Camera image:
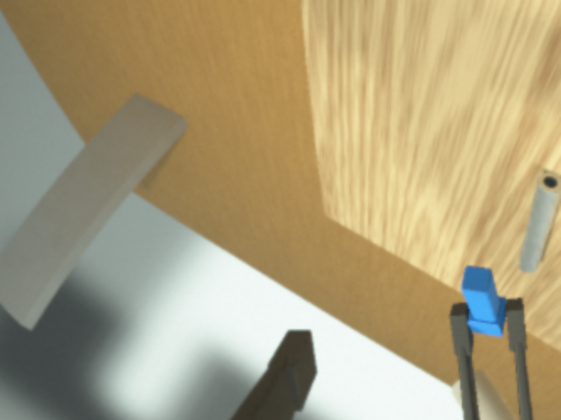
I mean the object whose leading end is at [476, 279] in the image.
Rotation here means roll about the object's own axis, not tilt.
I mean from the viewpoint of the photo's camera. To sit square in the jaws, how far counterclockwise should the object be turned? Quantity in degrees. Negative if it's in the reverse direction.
14
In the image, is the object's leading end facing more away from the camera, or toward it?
Toward
